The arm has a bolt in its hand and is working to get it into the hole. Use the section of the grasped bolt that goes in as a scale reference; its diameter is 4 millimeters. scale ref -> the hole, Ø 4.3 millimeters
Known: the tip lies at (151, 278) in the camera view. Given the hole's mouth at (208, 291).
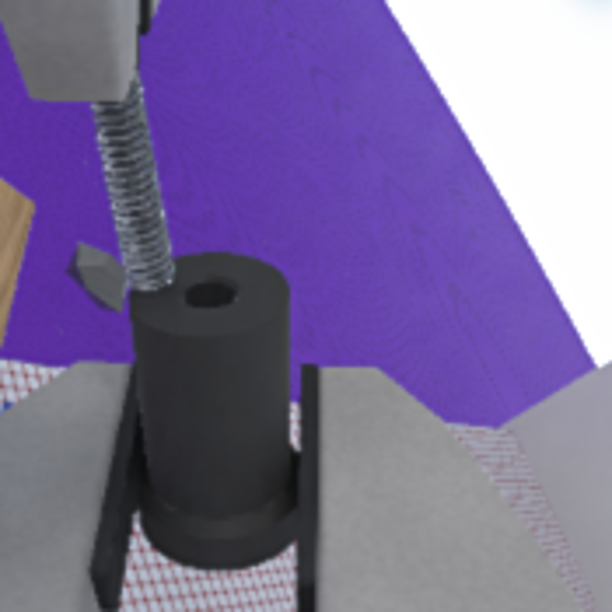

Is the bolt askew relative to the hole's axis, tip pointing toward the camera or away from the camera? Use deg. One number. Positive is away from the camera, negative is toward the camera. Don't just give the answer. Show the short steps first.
If it were straight, the bolt would be seen about 60° from end-on
It's seen about 57° from end-on
Its back end leans 60 - 57 = 3° toward the camera, so its tip points away from the camera
So: 3
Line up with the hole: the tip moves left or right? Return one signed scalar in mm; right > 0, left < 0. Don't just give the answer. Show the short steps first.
Tip at (151, 278), hole at (208, 291)
Gap along the axis ≈ 0.9 mm
Pushed straight in, it lands at (152, 288)
Its miss has a component of 56.6 px left
Scale that way ≈ 12.59 px/mm
Offset = 56.6 / 12.59 = 4.5 mm
So: 4.5
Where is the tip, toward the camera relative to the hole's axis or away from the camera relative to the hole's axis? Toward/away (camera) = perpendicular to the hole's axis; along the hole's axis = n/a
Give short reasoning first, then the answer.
Tip at (151, 278), hole at (208, 291)
Gap along the axis ≈ 0.9 mm
Pushed straight in, it lands at (152, 288)
Its miss has a component of 7.2 px away from the camera
Scale that way ≈ 6.5 px/mm
Offset = 7.2 / 6.5 = 1.1 mm
So: away
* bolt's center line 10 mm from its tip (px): (129, 167)
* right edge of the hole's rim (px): (235, 289)
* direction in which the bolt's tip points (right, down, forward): [0.08, 0.82, 0.57]
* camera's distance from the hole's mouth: 7.6 cm
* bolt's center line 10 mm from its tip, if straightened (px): (141, 162)
